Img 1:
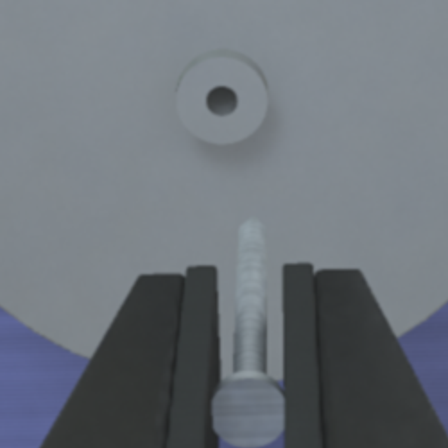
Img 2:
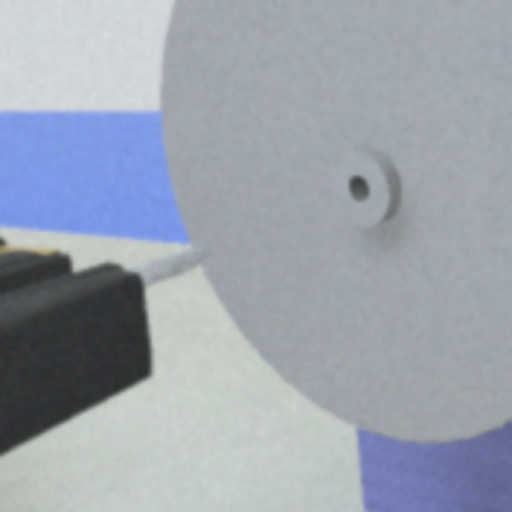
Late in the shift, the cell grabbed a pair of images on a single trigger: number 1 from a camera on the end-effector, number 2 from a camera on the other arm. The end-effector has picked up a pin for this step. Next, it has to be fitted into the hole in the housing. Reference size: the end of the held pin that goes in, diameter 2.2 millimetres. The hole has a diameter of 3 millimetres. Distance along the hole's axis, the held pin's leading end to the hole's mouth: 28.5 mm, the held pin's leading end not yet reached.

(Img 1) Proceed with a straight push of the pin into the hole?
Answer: No. Shift the pin 3 mm left. Then guide it straight in.

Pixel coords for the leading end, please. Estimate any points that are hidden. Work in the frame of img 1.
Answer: (253, 217)

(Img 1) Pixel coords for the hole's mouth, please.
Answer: (221, 101)

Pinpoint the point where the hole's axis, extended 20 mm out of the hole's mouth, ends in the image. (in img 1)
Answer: (215, 180)

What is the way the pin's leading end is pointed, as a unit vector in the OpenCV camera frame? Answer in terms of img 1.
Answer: [0.00, -0.29, 0.96]

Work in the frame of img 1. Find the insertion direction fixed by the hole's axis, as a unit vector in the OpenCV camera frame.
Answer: [0.00, -0.29, 0.96]

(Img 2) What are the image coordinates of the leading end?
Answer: (210, 251)

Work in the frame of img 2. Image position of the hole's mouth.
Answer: (359, 188)

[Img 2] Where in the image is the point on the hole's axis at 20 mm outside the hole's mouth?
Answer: (241, 229)

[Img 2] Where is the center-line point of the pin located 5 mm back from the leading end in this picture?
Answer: (176, 263)

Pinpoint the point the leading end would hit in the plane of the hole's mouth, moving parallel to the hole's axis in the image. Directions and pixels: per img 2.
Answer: (381, 191)

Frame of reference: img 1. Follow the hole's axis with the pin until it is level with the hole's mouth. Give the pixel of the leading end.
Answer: (255, 98)
